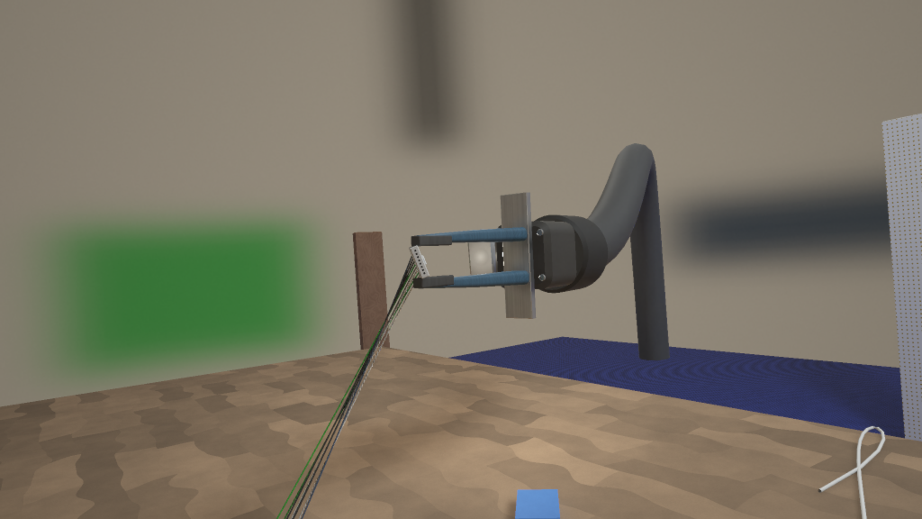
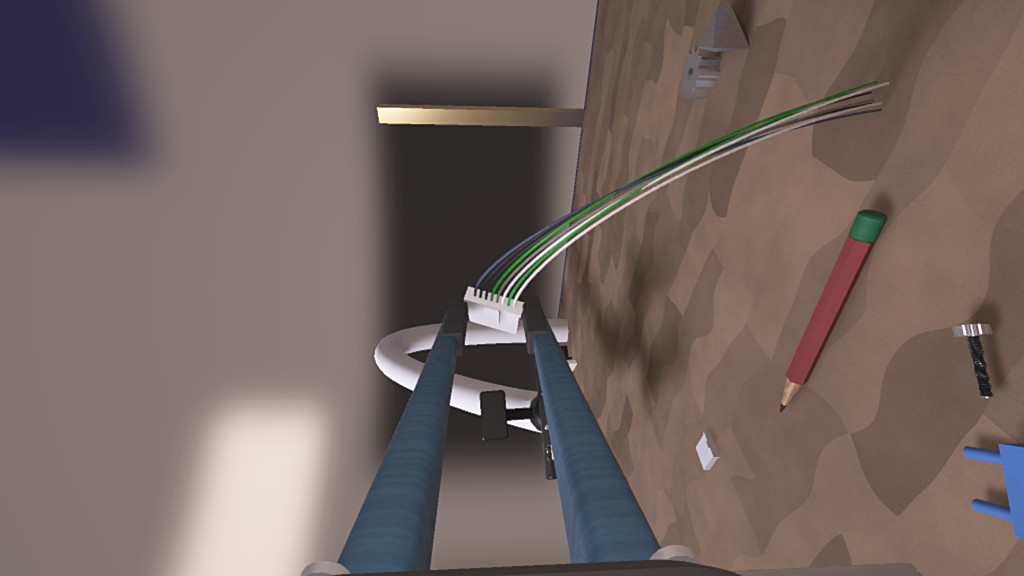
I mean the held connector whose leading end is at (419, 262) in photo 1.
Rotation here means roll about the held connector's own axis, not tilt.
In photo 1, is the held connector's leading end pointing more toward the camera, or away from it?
toward
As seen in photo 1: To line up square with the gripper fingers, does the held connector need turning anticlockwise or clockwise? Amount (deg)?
clockwise, 19°
